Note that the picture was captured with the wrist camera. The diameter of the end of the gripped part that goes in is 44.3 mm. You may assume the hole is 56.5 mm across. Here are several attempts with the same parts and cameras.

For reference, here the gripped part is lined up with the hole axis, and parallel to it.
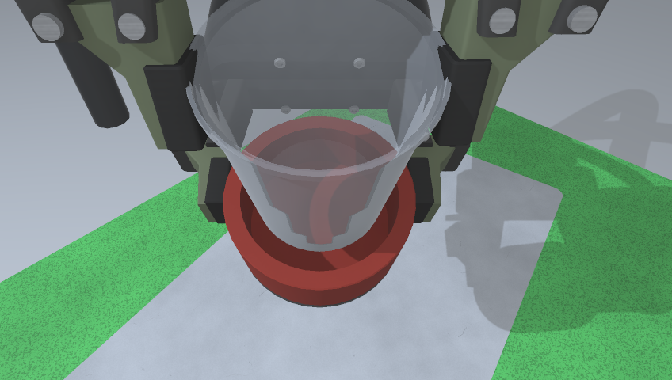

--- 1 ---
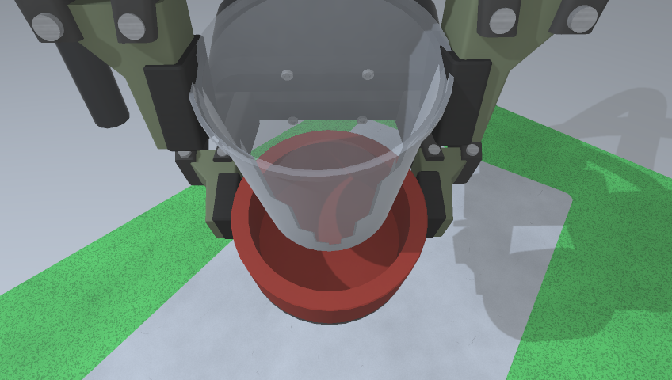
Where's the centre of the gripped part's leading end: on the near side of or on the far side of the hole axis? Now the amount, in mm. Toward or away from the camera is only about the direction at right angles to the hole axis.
far side, 6.5 mm
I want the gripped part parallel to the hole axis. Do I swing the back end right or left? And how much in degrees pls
right, 2 degrees
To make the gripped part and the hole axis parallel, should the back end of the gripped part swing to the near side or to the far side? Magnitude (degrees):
0 degrees
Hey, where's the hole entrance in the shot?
(329, 210)
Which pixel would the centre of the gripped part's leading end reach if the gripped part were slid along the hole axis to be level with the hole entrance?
(328, 193)
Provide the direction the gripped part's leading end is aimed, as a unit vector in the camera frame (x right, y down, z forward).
[0.04, 0.45, 0.89]

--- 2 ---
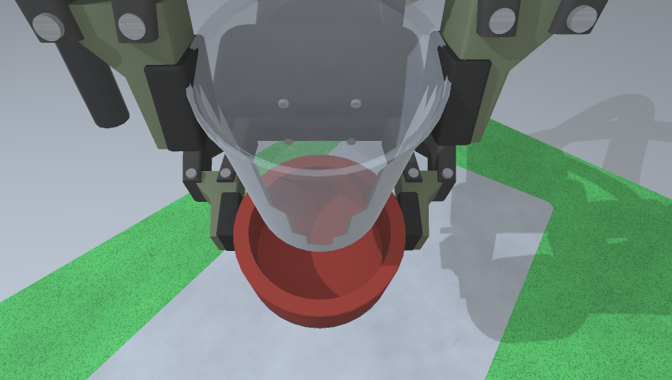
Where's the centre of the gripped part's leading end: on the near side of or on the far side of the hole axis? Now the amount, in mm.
far side, 4.8 mm
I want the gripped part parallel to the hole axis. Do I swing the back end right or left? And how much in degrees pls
0 degrees
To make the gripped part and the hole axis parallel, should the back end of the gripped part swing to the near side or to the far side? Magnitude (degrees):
0 degrees
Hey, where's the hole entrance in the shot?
(319, 227)
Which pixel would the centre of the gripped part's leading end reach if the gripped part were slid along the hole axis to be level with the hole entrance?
(320, 216)
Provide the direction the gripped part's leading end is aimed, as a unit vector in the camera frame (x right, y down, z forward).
[0.00, 0.45, 0.89]

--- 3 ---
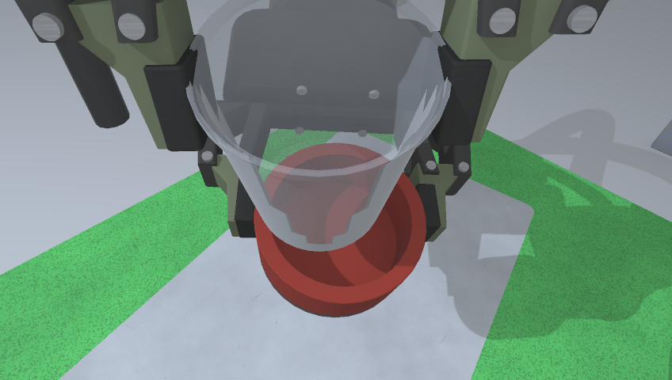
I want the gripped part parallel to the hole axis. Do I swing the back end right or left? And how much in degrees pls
right, 5 degrees
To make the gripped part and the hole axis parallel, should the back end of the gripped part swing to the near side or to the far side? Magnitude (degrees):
far side, 1 degree
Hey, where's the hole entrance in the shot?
(341, 215)
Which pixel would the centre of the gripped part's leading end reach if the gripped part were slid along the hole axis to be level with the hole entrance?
(315, 212)
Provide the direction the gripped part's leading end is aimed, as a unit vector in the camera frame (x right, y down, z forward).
[-0.01, 0.45, 0.89]

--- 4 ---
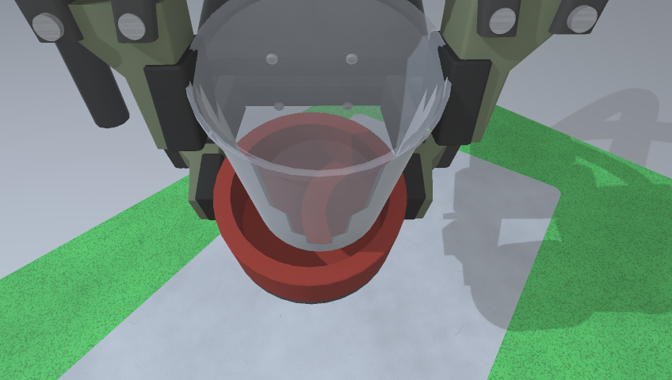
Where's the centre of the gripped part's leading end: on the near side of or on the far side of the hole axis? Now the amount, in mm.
near side, 1.2 mm
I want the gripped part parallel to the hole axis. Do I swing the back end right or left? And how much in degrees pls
0 degrees
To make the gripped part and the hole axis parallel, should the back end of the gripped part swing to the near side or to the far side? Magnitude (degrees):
0 degrees
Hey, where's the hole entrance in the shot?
(310, 189)
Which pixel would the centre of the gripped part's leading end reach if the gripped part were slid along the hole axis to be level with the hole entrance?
(319, 191)
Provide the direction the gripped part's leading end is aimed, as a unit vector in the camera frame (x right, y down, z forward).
[-0.01, 0.45, 0.89]
